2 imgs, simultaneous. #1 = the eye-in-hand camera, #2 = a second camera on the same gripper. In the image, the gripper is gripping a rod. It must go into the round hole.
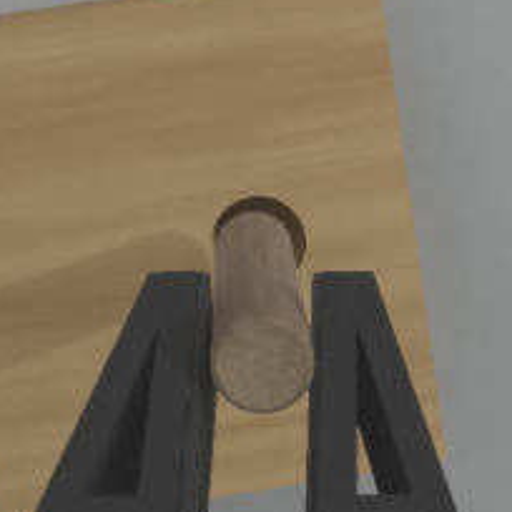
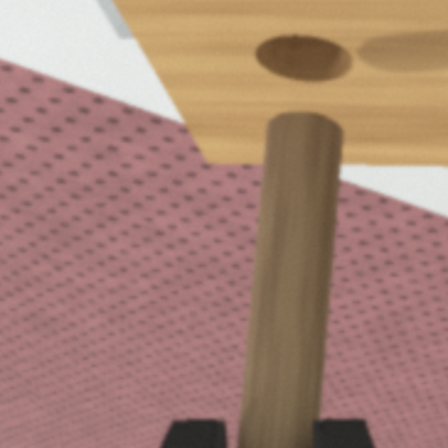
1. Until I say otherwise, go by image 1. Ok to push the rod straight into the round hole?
Yes. It's lined up and straight, so guide it straight in.
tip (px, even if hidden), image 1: [253, 248]
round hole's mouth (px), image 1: [258, 242]
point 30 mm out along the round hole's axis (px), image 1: [264, 298]
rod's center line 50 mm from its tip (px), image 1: [262, 360]
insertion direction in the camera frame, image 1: [-0.10, -0.23, 0.97]
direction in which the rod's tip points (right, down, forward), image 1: [-0.10, -0.23, 0.97]
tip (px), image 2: [305, 125]
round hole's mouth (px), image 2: [304, 59]
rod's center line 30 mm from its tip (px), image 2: [281, 397]
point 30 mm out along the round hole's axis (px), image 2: [281, 326]
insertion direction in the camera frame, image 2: [0.07, -0.98, 0.20]
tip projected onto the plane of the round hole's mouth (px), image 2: [311, 62]
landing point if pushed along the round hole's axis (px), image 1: [252, 237]

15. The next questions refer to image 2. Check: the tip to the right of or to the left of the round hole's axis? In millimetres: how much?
right, 0.7 mm

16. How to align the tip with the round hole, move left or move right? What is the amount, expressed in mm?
left, 0.7 mm
